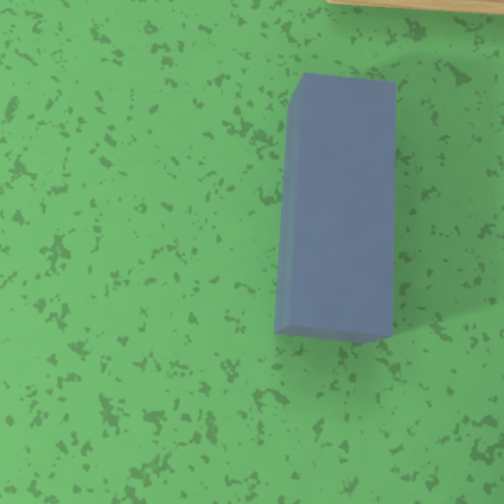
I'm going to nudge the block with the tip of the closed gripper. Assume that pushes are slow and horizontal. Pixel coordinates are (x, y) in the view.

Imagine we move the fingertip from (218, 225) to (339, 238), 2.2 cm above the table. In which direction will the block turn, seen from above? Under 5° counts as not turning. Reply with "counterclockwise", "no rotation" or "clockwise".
counterclockwise

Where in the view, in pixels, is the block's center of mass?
(334, 208)

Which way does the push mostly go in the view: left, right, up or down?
right
